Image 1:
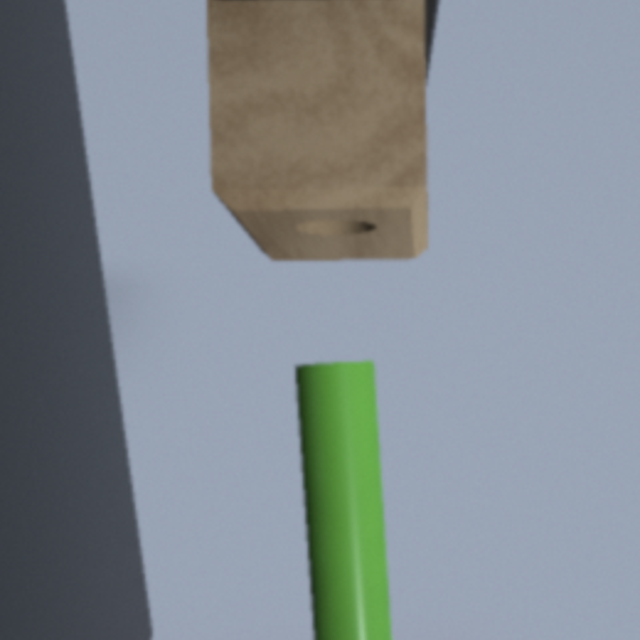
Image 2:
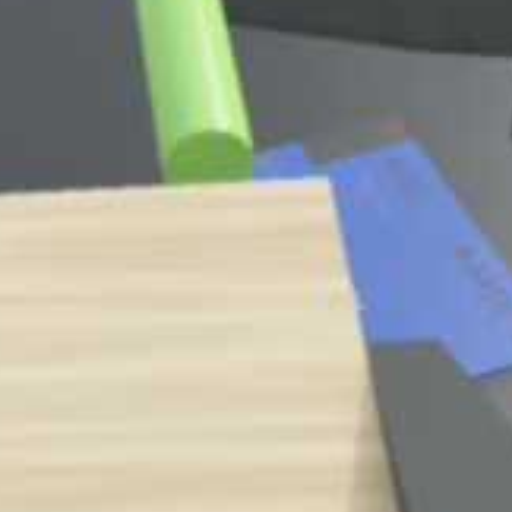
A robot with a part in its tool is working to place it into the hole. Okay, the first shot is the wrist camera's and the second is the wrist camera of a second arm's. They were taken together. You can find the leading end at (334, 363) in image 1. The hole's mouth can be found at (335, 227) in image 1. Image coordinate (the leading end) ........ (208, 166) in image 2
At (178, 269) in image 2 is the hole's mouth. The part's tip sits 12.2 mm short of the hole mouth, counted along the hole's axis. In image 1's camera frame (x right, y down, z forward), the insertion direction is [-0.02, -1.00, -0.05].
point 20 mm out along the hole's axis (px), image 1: (340, 453)
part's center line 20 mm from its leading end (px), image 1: (349, 591)
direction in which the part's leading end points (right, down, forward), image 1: [-0.06, -0.99, -0.10]
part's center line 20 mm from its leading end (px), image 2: (181, 22)
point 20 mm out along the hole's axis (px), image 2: (164, 110)
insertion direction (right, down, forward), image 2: [-0.04, 0.72, -0.69]
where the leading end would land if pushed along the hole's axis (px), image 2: (220, 268)
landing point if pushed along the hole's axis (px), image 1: (331, 221)
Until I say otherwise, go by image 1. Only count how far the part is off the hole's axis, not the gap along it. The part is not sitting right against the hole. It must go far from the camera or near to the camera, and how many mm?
Far from the camera, by 2.9 mm.
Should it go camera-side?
No.
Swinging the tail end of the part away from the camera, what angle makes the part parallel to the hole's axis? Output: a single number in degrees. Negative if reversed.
-2.5
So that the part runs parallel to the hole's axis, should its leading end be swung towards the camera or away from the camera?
away
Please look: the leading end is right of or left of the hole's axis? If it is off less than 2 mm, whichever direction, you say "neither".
neither
